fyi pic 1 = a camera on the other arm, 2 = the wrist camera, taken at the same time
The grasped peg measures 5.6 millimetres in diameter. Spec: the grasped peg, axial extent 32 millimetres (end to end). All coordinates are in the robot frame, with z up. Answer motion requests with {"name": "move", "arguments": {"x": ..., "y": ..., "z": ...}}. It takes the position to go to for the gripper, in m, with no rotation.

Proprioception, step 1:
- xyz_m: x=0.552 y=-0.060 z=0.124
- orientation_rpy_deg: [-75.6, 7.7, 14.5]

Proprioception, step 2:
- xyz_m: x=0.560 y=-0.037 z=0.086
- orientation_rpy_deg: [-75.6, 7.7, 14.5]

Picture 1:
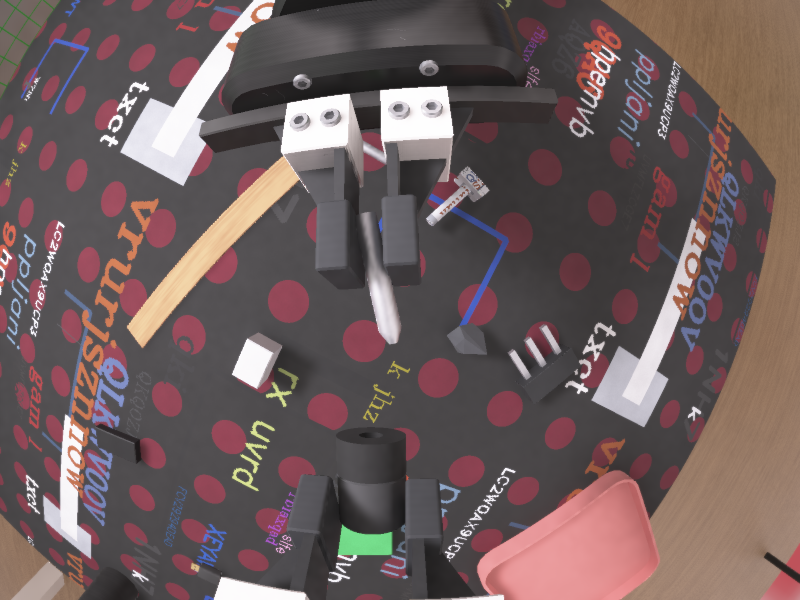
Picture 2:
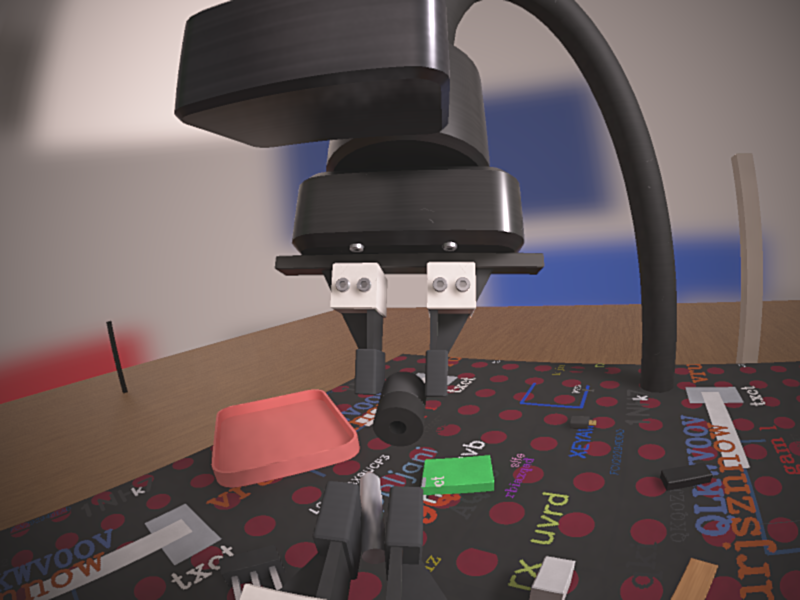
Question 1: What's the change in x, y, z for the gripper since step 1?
x=0.008 y=0.023 z=-0.038
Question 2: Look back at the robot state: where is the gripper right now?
x=0.560 y=-0.037 z=0.086
